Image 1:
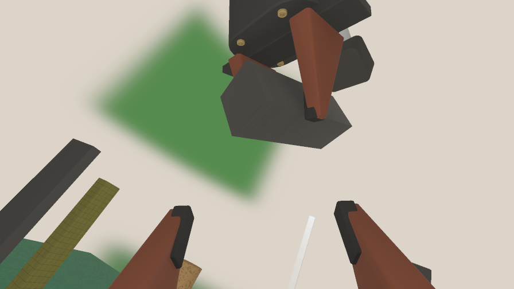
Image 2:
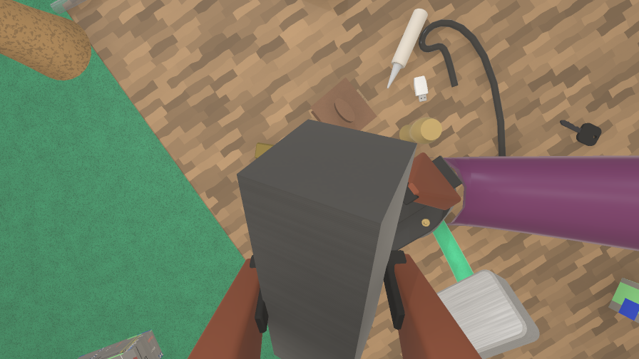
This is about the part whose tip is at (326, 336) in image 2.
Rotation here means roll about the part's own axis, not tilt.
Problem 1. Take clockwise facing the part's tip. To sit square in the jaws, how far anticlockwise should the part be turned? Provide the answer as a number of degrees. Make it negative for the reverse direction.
-27.2
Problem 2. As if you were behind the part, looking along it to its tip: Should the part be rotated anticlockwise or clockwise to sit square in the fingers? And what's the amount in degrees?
Anticlockwise, 27.2°
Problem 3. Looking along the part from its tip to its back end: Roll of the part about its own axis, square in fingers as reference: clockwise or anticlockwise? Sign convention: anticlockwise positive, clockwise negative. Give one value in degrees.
27.2
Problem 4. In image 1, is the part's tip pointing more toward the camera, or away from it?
Toward
